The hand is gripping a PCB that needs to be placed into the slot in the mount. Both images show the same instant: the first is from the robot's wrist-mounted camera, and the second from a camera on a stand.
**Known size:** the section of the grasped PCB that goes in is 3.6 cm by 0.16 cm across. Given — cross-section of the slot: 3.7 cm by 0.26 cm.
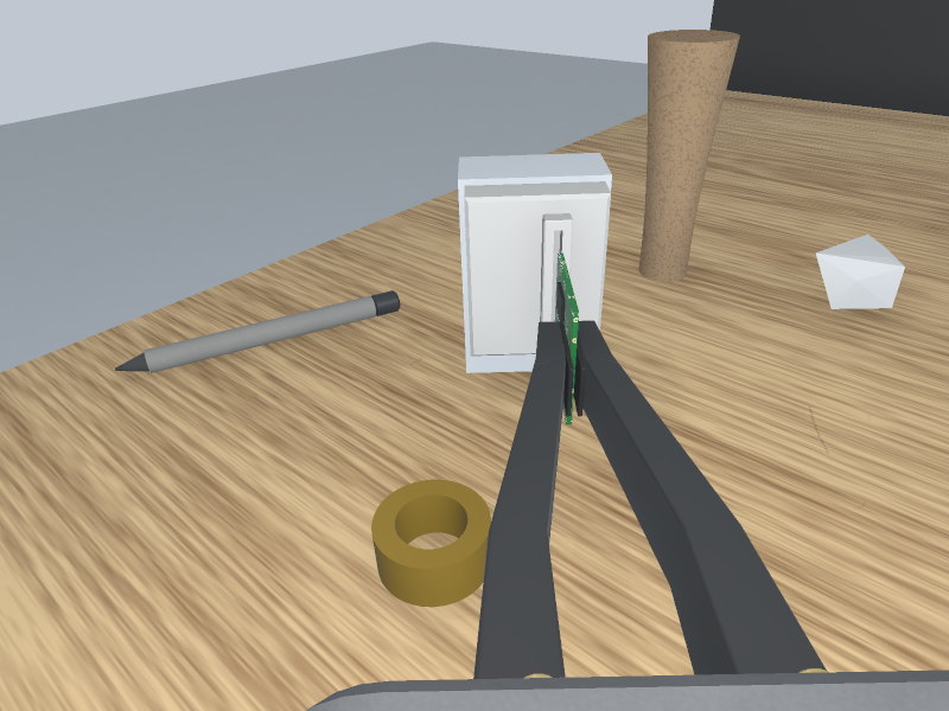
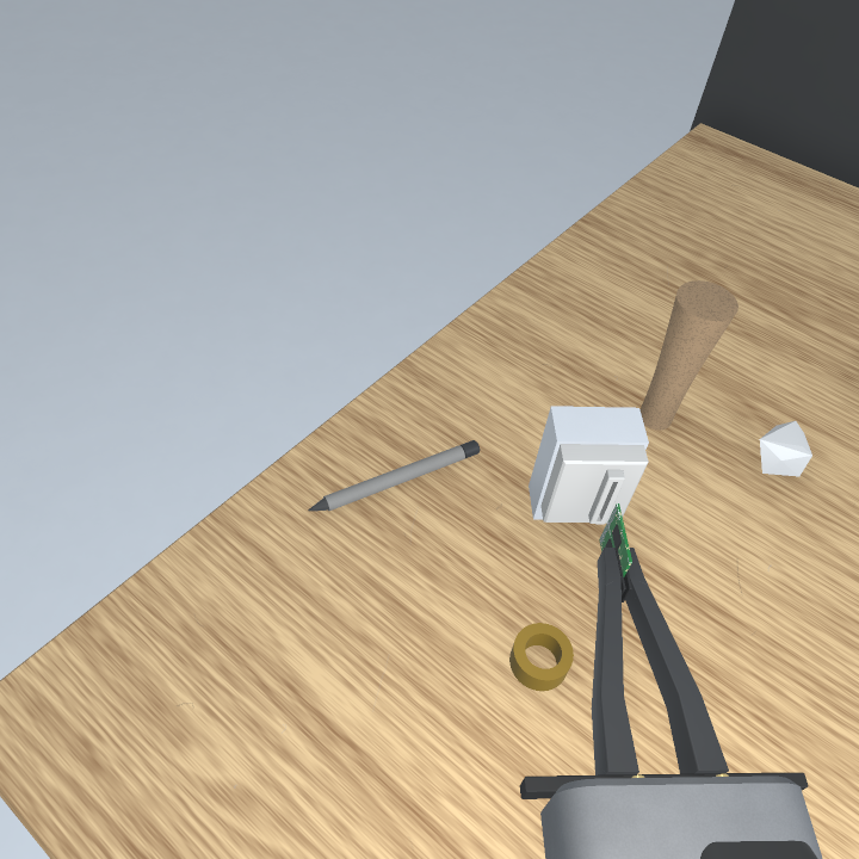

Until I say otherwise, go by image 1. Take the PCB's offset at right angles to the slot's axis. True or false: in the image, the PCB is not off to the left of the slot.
False
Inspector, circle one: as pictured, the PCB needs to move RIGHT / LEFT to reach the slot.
Right
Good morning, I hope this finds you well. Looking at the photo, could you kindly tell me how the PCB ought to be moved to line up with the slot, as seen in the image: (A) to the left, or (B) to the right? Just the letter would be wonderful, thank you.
B
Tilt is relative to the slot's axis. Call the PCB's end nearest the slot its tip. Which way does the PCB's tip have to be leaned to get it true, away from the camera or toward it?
Away
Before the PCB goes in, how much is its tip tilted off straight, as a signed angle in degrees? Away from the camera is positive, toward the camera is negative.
-2°
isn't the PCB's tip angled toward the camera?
yes
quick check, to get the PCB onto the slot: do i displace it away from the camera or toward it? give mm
toward the camera, 1 mm
